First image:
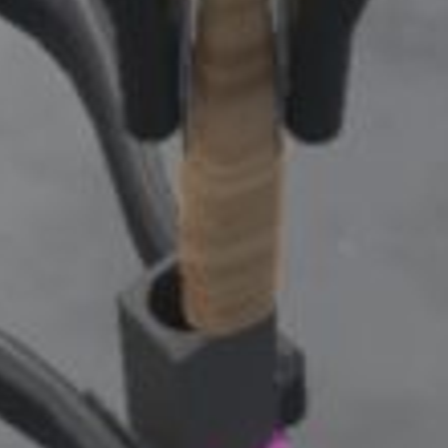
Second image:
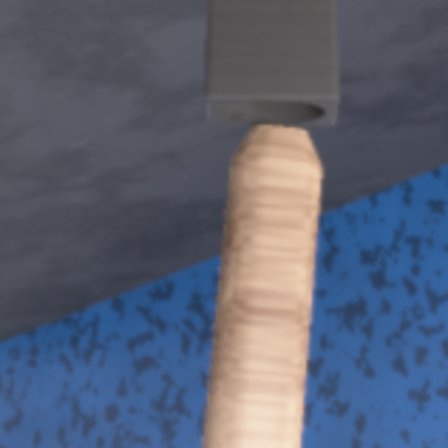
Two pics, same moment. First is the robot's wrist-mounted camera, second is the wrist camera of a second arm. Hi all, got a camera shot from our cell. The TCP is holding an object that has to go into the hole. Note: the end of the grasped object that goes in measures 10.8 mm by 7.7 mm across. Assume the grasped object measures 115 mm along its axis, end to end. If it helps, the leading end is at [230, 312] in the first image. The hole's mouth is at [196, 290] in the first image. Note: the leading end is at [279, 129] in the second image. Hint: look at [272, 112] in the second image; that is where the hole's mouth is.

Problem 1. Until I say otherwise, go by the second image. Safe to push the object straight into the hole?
Not yet. Swing the object's tail end 5.3 degrees right and 7.2 degrees towards the camera, pivoting on its leading end. Twist it 14.2 degrees counterclockwise, as seen from its tail end. Move the object 0.9 mm left and 5.0 mm towards the camera. Then push it straight in.

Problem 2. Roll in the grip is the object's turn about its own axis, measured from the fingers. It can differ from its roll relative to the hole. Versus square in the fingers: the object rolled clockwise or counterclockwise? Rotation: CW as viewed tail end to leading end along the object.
counterclockwise

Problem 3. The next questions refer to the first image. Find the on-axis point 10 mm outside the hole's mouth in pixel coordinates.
[195, 241]

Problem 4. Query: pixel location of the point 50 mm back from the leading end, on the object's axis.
[232, 92]

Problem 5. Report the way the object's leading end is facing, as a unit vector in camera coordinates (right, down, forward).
[-0.01, 0.53, 0.85]

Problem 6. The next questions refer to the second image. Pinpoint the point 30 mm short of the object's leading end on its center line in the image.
[255, 400]

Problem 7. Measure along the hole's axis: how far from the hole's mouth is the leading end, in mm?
0.6 mm

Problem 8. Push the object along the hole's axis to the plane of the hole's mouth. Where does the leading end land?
[279, 124]

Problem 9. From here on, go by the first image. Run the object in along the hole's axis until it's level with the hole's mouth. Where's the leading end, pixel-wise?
[230, 314]

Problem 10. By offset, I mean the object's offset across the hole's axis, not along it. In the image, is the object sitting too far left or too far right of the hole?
Right

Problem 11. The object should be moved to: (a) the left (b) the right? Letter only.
a
